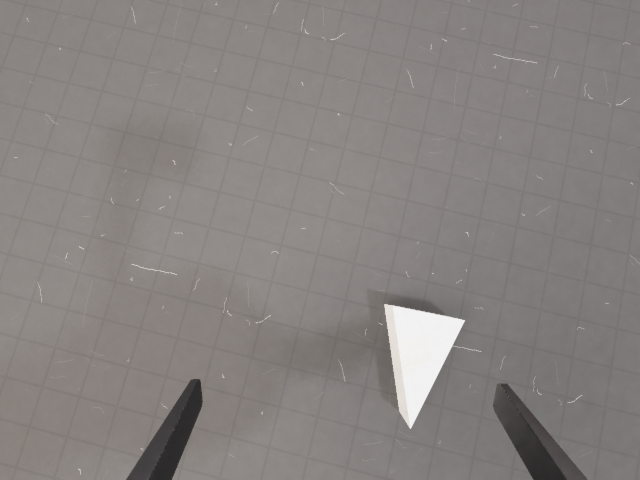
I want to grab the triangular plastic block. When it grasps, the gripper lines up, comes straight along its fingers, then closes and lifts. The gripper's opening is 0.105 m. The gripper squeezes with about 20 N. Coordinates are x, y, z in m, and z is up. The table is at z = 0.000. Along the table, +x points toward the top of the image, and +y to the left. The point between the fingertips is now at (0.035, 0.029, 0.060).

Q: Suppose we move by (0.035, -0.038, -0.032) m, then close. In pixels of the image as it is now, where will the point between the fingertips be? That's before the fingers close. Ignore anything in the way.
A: (426, 293)

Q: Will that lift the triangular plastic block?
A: No

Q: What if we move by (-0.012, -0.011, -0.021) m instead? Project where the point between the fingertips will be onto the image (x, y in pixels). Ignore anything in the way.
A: (371, 407)

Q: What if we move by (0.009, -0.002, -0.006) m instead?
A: (352, 363)

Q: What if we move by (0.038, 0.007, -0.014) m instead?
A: (327, 286)

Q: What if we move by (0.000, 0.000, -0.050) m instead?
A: (340, 363)

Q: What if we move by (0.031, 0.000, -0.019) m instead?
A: (344, 302)

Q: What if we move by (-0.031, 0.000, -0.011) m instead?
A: (346, 468)

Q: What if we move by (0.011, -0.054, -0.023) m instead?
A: (472, 350)
